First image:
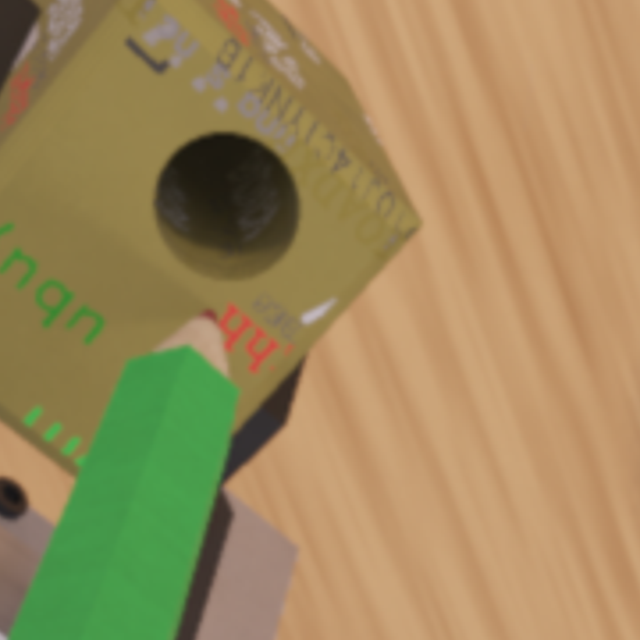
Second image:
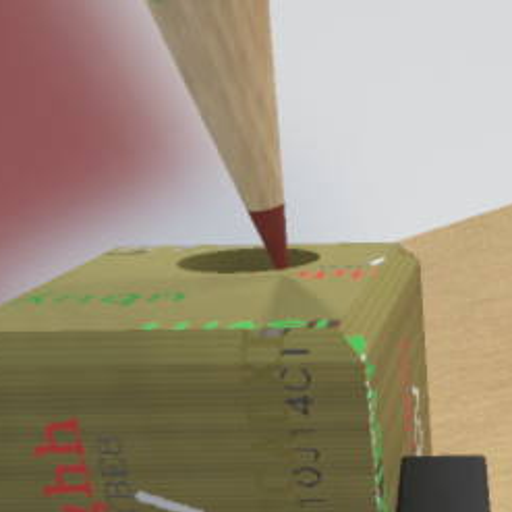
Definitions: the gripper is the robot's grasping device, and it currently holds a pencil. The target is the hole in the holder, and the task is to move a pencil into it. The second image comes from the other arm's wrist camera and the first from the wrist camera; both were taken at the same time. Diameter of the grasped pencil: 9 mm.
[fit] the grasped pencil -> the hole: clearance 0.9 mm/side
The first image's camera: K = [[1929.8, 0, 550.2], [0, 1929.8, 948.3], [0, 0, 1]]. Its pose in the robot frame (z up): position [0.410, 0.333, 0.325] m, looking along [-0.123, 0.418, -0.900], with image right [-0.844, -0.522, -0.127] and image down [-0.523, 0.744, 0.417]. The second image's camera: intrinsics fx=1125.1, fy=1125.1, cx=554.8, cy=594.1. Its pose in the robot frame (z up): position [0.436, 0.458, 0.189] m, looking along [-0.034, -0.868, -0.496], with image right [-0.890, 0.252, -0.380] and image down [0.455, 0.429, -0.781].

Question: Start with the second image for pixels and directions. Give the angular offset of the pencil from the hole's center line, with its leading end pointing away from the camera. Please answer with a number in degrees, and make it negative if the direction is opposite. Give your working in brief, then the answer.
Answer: If it were straight, the pencil would be seen about 80° from end-on
It's seen about 74° from end-on
Its tail end leans 80 - 74 = 6° closer to the camera, so its leading end points farther from the camera
=> 6
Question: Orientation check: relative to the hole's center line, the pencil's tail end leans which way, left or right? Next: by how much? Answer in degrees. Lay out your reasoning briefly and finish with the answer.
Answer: Leading end at (282, 268)
10 mm back along its center line: (242, 122)
If it were straight, that would be at (264, 117)
The difference has a component of 22.7 px left
At about 15.22 px/mm, that's 22.7 / 15.22 = 1.5 mm
Its tail end leans asin(1.5 / 10) = 9° that way, so its leading end points right
=> 9° left
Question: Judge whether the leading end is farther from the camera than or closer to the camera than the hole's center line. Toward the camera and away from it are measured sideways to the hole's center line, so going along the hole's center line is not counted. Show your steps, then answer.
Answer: The second image: leading end at (282, 268), hole at (249, 259)
The first image: leading end at (210, 314), hole at (227, 208)
Let g be the gap along the axis, d the offset away from the second image's camera, and s the offset to the right in the second image
s ≈ 2.3 mm
In the second image it looks -0.7 mm out along the axis: 0.99 g + 0.16 d = -0.7
In the first image it looks 7.1 mm out along the axis: 0.27 g - 0.72 d + 0.64 s = 7.1
Solving: g = 0.5 mm, d = -7.6 mm
=> Closer
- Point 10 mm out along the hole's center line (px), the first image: (237, 247)
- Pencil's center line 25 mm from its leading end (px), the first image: (164, 445)
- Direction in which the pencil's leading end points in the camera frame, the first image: [-0.02, -0.61, 0.79]
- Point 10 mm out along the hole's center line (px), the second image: (230, 120)
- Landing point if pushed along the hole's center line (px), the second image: (283, 276)
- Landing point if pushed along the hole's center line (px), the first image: (209, 312)
